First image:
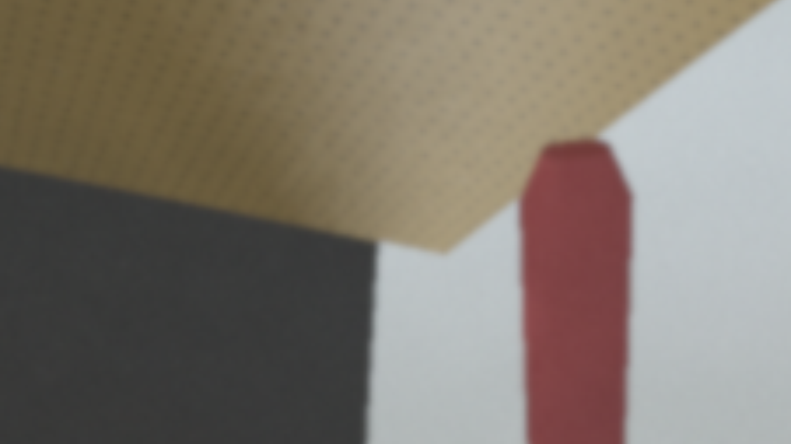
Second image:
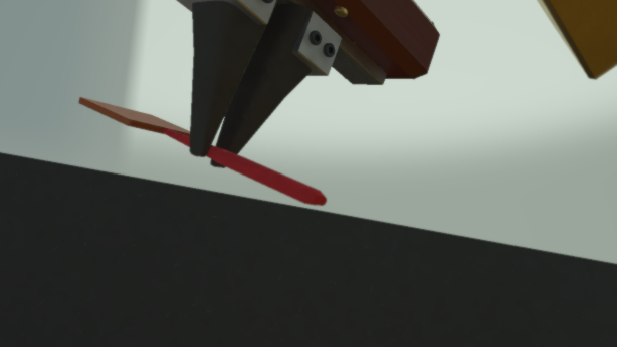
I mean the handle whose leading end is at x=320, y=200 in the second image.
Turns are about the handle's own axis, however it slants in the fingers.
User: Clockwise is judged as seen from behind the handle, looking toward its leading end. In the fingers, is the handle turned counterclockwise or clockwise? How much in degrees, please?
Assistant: 15 degrees clockwise
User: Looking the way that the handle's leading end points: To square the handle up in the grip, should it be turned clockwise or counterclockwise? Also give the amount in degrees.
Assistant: 15 degrees counterclockwise
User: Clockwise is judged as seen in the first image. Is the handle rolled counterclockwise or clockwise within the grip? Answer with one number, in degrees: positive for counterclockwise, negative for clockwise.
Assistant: 15
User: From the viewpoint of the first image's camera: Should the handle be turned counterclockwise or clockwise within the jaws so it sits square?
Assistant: Clockwise
